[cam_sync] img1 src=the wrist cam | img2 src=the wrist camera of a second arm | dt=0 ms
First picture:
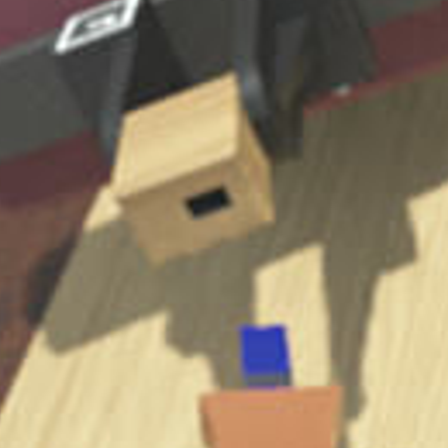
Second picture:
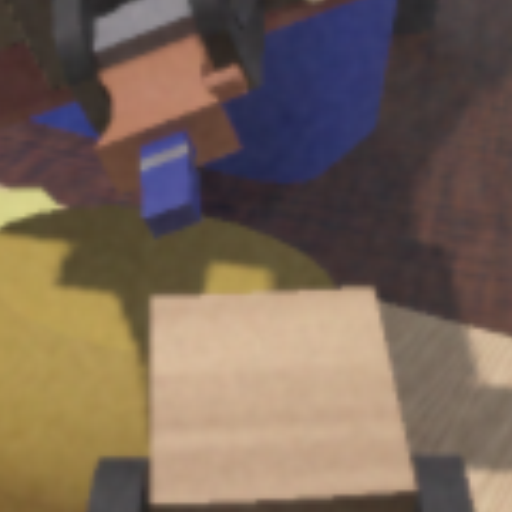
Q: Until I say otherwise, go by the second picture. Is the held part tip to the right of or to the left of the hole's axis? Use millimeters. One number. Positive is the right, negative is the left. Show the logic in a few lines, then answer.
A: Tip at [172, 220], hole at [233, 346]
Gap along the axis ≈ 28.2 mm
Pushed straight in, it lands at [174, 390]
Its miss has a component of 61.1 px to the left
Scale that way ≈ 11.11 px/mm
Offset = 61.1 / 11.11 = 5.5 mm
Final answer: -5.5
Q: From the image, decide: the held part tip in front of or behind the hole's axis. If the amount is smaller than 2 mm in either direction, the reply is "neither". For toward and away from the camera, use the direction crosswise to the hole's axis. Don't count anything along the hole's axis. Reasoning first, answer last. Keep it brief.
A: The second picture: tip at [172, 220], hole at [233, 346]
The first picture: tip at [263, 334], hole at [208, 202]
Let g be the gap along the axis, d the offset away from the second picture's camera, and s the offset to the right in the second picture
s ≈ -5.5 mm
In the second picture it looks 14.0 mm out along the axis: 0.63 g - 0.78 d - 0.03 s = 14.0
In the first picture it looks 15.9 mm out along the axis: 0.5 g + 0.78 d + 0.37 s = 15.9
Solving: g = 28.1 mm, d = 5.0 mm
Final answer: behind
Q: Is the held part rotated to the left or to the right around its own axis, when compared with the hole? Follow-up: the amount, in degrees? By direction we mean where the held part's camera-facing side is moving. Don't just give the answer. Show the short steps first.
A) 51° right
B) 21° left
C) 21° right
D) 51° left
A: Across its tip, its midline runs from [148, 229] to [196, 211]
Matched to the hole, that would run from [146, 221] to [198, 218]
So it's rolled about 21° to the left
Final answer: B
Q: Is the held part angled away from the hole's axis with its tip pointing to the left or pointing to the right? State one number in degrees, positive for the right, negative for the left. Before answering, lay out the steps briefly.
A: Tip at [172, 220]
50 mm back along its center line: [161, 19]
If it were straight, that would be at [171, 18]
The difference has a component of 10.4 px to the left
At about 7.21 px/mm, that's 10.4 / 7.21 = 1.4 mm
Its rear end leans asin(1.4 / 50) = 2° that way, so its tip points to the right
Final answer: 2
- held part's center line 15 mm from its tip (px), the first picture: [271, 413]
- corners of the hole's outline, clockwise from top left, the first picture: [183, 200], [223, 185], [233, 205], [193, 220]
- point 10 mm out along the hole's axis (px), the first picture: [207, 240]
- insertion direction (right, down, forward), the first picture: [-0.04, -0.39, 0.92]
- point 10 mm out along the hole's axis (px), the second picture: [229, 281]
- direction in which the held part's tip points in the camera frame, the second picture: [0.11, 0.39, -0.91]
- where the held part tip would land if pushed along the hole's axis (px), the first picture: [258, 217]
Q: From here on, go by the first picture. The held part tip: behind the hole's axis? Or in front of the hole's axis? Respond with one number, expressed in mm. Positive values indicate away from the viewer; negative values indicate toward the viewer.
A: 2.4
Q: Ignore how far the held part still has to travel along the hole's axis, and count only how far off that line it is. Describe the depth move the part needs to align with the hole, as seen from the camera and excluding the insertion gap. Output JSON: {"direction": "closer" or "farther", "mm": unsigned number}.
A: {"direction": "closer", "mm": 2.4}
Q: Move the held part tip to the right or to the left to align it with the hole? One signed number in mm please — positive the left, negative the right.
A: 7.0
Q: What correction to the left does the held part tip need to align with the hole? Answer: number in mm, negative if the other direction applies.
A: 7.0
